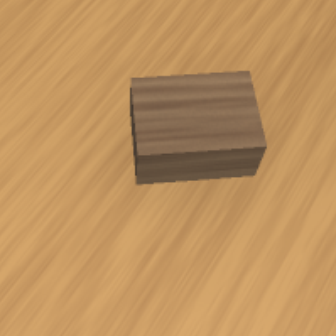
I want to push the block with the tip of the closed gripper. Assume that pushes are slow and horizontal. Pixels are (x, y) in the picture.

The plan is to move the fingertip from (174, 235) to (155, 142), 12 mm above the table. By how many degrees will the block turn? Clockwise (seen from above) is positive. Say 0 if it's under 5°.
26
